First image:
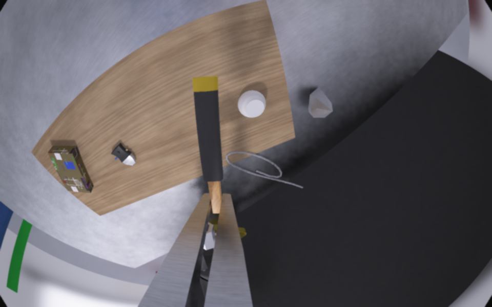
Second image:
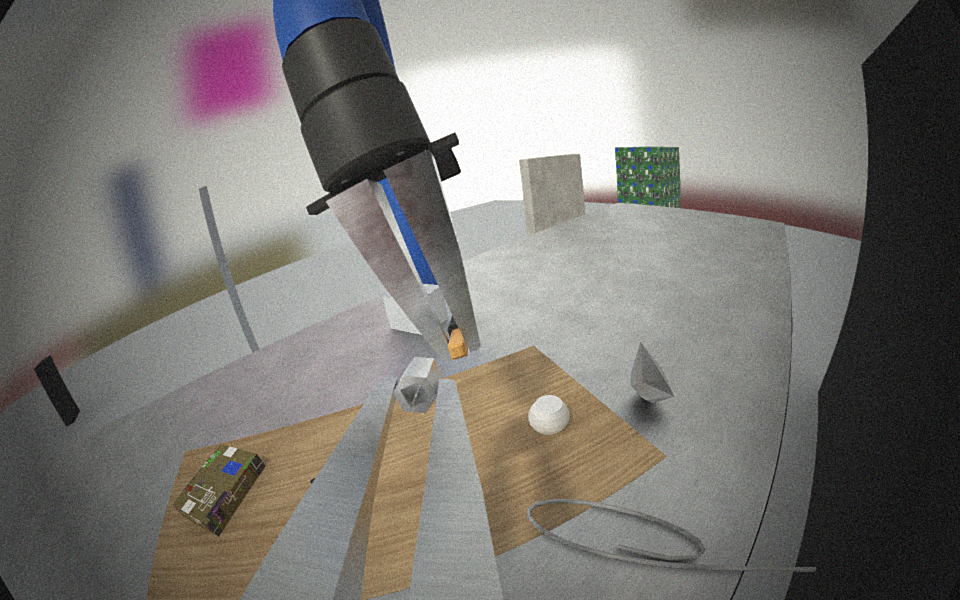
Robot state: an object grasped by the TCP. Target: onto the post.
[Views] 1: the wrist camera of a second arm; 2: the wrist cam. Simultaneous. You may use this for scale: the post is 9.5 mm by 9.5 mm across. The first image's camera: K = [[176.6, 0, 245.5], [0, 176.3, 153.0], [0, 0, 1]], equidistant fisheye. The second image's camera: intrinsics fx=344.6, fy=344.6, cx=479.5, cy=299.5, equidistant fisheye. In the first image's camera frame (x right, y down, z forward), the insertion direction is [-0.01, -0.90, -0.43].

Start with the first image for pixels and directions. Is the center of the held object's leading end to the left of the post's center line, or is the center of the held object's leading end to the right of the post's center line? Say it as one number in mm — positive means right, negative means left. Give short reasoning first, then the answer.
Leading end at (204,227), post at (218,211)
Gap along the axis ≈ 23.1 mm
Pushed straight on, it lands at (200,212)
Its miss has a component of 17.7 px left
Scale that way ≈ 1.04 px/mm
Offset = 17.7 / 1.04 = 17.0 mm
Answer: -17.0
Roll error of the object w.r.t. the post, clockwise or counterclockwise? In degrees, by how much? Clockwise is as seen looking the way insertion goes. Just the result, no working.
8° counterclockwise
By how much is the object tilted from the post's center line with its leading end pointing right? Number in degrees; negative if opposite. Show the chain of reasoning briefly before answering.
Leading end at (204,227)
20 mm back along its center line: (206,239)
If it were straight, that would be at (207,238)
The difference has a component of 0.1 px left
At about 0.89 px/mm, that's 0.1 / 0.89 = 0.1 mm
Its back end leans asin(0.1 / 20) = 0° that way
Answer: 0
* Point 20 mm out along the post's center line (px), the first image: (220,224)
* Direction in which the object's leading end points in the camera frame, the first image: [-0.01, -0.91, -0.42]
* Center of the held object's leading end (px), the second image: (423,373)
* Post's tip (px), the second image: (457,351)
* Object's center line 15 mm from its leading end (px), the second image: (419,384)
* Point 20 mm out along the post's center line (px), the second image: (455,363)
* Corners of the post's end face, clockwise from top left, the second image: (449,347), (461,343), (466,355), (453,359)
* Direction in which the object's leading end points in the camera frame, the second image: [-0.01, -0.15, 0.99]
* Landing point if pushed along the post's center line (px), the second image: (429,359)
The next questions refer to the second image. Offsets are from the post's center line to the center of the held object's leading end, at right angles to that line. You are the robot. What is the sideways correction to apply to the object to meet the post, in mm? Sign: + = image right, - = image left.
+14.6 mm
